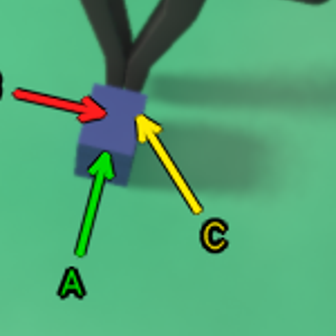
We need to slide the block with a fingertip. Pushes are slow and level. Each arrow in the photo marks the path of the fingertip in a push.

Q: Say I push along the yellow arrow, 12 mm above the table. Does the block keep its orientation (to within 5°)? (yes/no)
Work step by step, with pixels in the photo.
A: The push goes from [197, 210] to [140, 119].
In the photo, it goes mostly up.
The center of mass is at [110, 135].
The push's line passes right of the center of mass.
Pushing up, right of the center of mass, turns it counterclockwise.
Answer: no
